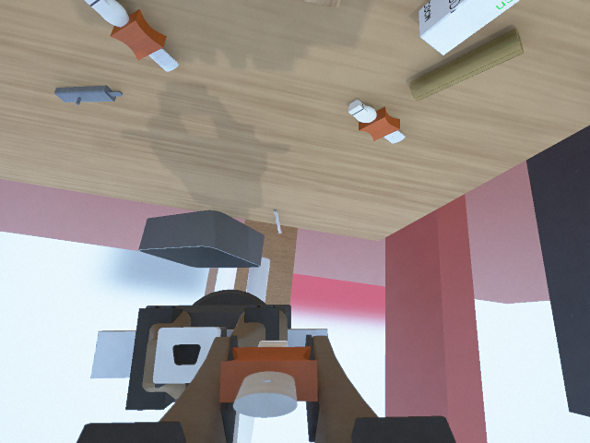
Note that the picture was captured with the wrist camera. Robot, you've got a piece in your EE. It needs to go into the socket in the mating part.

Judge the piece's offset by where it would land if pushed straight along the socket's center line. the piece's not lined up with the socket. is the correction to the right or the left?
to the left

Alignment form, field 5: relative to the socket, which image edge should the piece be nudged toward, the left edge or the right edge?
Left edge

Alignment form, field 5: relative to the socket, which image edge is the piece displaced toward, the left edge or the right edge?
Right edge

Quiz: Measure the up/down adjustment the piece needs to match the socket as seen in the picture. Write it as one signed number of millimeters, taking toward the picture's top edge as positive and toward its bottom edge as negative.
-2.7 mm

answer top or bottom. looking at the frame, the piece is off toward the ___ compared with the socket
top

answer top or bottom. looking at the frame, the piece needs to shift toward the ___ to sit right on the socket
bottom

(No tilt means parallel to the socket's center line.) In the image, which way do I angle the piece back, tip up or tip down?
Tip down
